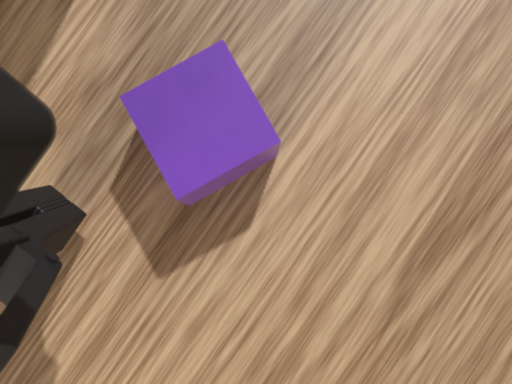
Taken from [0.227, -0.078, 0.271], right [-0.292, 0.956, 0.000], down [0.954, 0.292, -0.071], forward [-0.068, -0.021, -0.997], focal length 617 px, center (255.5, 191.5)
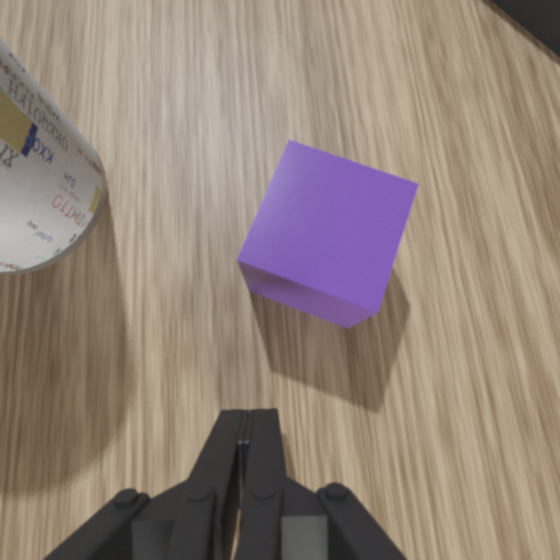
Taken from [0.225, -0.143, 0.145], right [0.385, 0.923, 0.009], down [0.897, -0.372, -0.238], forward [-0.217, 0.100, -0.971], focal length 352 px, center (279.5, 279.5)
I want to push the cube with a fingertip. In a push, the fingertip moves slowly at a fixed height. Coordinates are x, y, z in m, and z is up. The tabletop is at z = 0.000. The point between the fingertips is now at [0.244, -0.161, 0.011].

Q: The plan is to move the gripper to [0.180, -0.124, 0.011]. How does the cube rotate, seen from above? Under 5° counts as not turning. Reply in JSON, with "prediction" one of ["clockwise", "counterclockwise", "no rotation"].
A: {"prediction": "clockwise"}

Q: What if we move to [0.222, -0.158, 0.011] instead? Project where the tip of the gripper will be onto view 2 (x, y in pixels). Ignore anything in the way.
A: [234, 372]

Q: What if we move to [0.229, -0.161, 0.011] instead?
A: [234, 396]

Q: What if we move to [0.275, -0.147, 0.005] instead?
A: [320, 503]
